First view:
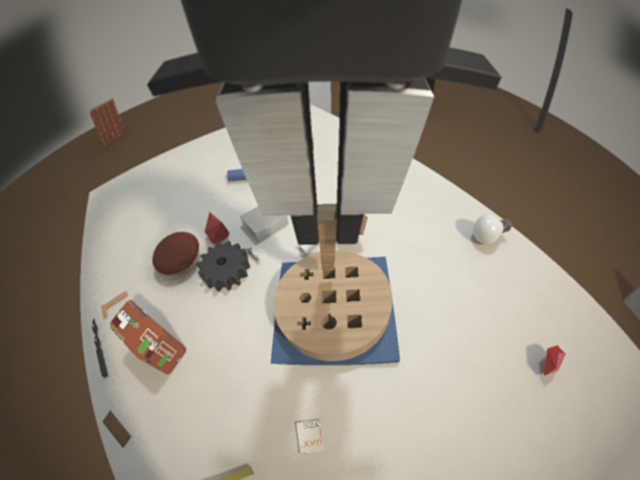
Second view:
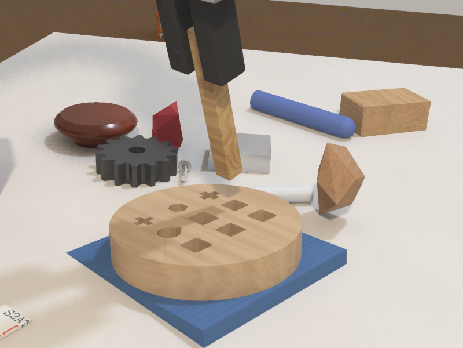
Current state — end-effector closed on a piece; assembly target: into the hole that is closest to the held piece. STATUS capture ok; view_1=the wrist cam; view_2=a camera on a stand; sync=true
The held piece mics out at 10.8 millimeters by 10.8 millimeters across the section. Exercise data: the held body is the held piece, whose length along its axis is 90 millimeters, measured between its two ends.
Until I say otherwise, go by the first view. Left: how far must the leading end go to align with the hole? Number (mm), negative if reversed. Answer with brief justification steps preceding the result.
Leading end at [327, 264], hole at [329, 273]
Gap along the axis ≈ 21.8 mm
Pushed straight in, it lands at [330, 277]
Its miss has a component of 0.4 px right
Scale that way ≈ 1.07 px/mm
Offset = 0.4 / 1.07 = 0.4 mm
So: 0.4
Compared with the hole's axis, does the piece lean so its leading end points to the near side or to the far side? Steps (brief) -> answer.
Leading end at [327, 264]
50 mm back along its center line: [327, 240]
If it were straight, that would be at [321, 223]
The difference has a component of 15.5 px to the near side
At about 1.02 px/mm, that's 15.5 / 1.02 = 15.2 mm
Its back end leans asin(15.2 / 50) = 18° that way, so its leading end points to the far side
So: Far side
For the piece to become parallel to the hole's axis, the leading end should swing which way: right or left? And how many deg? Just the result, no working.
Right, 3°
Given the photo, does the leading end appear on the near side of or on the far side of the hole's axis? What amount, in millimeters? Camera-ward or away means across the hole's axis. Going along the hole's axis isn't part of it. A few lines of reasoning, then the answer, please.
The first view: leading end at [327, 264], hole at [329, 273]
The second view: leading end at [229, 172], hole at [234, 205]
Let g be the gap along the axis, d the offset away from the first view's camera, and s the offset to the right in the first view
s ≈ 0.4 mm
In the first view it looks 8.0 mm out along the axis: 0.57 g + 0.82 d = 8.0
In the second view it looks 18.2 mm out along the axis: 0.92 g + 0.32 d - 0.24 s = 18.2
Solving: g = 21.8 mm, d = -5.4 mm
So: Near side, 5.4 mm
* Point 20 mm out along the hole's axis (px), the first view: [326, 260]
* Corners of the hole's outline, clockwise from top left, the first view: [322, 268], [335, 267], [335, 278], [322, 279]
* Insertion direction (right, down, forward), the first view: [0.11, 0.67, 0.73]
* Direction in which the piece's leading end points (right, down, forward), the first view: [0.02, 0.43, 0.90]
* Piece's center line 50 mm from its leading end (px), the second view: [215, 97]
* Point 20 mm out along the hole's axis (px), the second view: [234, 173]
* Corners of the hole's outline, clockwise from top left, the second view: [219, 205], [234, 199], [249, 204], [234, 211]
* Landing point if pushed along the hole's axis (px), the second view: [229, 208]
